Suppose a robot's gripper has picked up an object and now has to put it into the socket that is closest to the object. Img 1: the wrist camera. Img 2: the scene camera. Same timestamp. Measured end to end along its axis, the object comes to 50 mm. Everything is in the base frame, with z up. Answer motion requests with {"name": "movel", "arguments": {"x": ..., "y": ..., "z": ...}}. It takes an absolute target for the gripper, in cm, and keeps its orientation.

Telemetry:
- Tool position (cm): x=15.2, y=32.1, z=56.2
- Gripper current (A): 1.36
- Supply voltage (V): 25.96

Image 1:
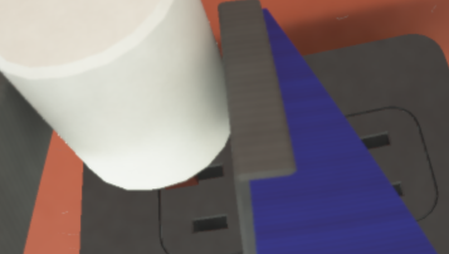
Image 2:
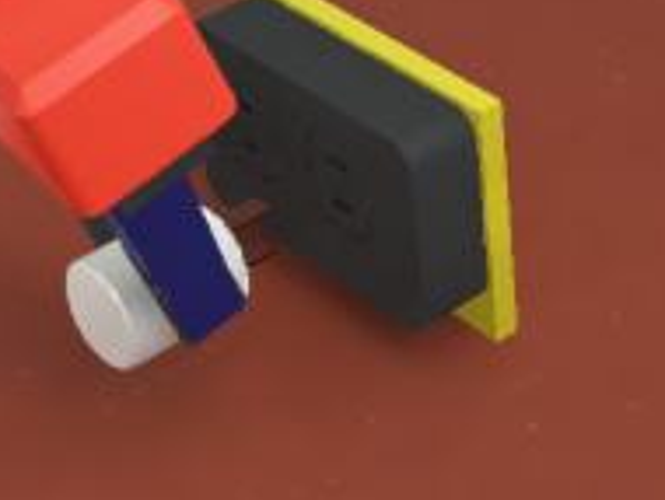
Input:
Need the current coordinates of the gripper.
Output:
x=15.2, y=32.1, z=56.2
